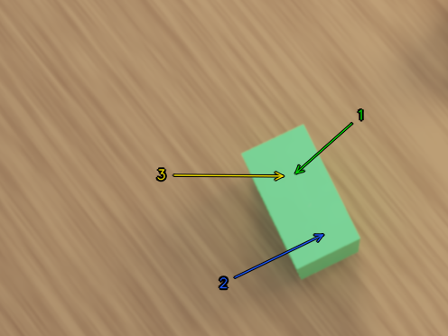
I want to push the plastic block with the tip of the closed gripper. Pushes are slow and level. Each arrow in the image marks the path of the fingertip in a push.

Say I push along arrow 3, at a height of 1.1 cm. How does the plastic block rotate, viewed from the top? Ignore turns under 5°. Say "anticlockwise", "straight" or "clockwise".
clockwise
